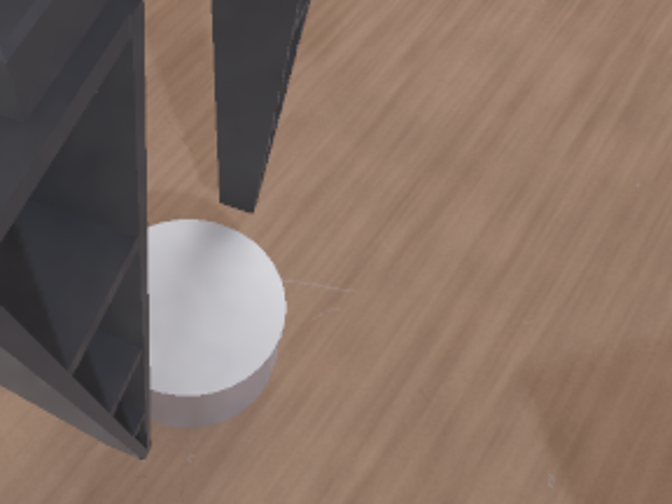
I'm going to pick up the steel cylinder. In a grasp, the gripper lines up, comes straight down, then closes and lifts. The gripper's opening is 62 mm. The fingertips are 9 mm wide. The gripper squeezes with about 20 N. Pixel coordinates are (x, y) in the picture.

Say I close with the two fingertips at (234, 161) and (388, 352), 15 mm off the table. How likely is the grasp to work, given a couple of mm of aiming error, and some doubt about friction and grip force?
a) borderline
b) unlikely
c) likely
b
